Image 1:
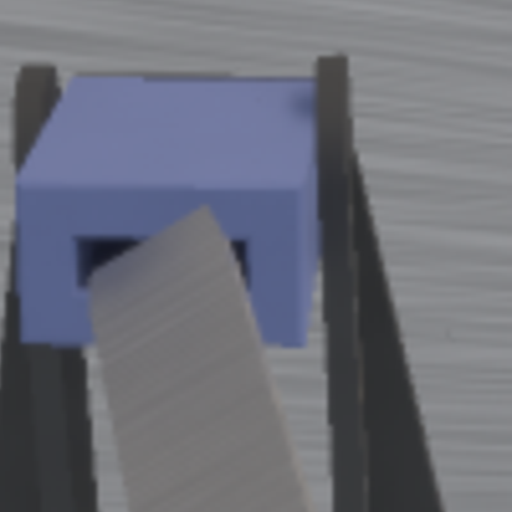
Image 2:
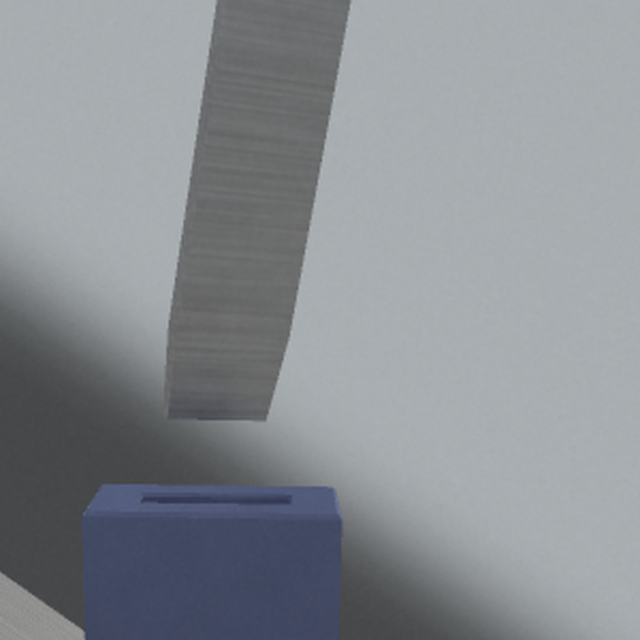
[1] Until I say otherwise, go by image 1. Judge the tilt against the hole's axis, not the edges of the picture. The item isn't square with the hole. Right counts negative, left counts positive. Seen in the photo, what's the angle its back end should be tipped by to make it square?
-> 9°
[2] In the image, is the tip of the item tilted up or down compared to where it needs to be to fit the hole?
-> up
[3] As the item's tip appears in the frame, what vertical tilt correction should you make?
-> Tip tilted down
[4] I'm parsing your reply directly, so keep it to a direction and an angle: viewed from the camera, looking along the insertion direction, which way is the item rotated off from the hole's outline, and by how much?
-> counterclockwise 30°
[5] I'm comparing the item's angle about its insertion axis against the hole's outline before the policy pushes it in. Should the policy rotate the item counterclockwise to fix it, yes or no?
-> No.
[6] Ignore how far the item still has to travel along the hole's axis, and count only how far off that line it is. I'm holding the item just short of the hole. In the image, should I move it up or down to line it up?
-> down
